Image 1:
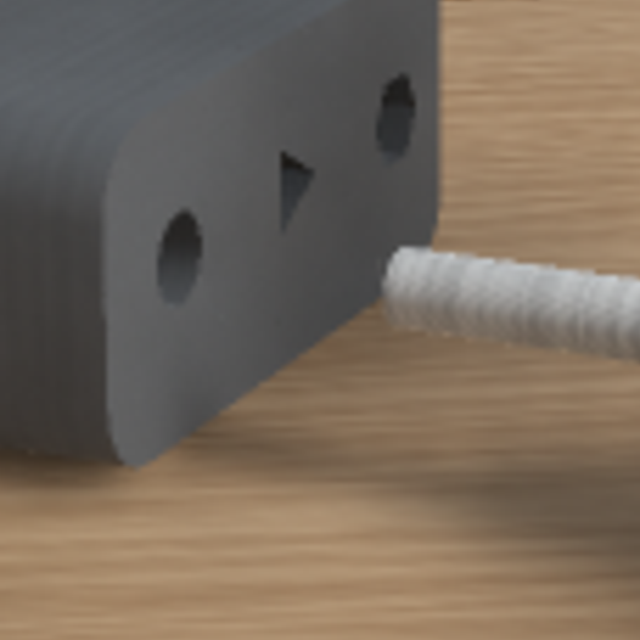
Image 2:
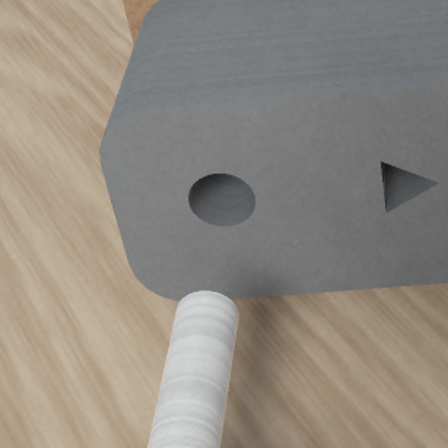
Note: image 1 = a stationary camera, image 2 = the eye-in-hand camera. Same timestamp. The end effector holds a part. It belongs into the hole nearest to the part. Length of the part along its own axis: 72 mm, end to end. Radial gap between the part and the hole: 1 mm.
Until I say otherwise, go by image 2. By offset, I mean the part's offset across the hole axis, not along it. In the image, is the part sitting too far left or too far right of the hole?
Right
